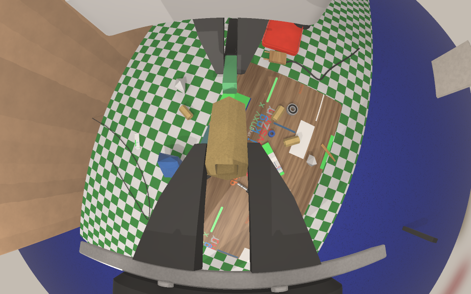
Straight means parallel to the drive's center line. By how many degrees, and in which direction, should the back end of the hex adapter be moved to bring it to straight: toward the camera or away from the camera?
5°, away from the camera
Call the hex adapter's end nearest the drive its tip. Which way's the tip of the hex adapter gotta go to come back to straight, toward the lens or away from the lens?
Toward
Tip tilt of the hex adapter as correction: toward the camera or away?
As correction, the tip should be tilted 5° toward the camera.
